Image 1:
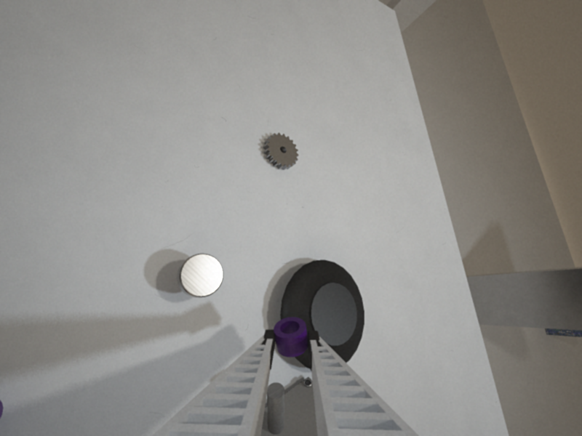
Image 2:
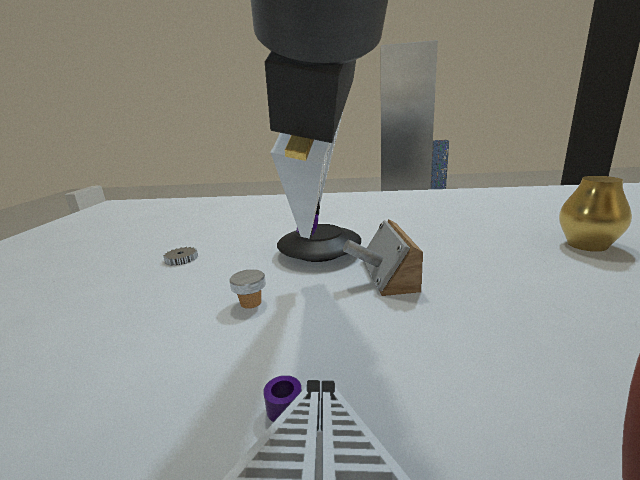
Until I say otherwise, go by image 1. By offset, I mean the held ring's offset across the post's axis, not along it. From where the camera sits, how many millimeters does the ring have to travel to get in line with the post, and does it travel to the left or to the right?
10.5 mm, to the left

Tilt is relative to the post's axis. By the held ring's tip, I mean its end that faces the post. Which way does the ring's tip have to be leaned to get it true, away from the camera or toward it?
Away

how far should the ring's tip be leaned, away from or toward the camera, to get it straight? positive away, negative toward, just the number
+5.4°

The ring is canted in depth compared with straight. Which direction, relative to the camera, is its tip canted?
Toward the camera

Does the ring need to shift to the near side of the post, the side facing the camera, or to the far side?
near

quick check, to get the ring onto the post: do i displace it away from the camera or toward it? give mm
toward the camera, 7.2 mm

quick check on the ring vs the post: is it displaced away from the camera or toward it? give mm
away from the camera, 7.2 mm

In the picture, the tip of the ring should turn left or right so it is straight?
left

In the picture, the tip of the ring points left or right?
right

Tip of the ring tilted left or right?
Right
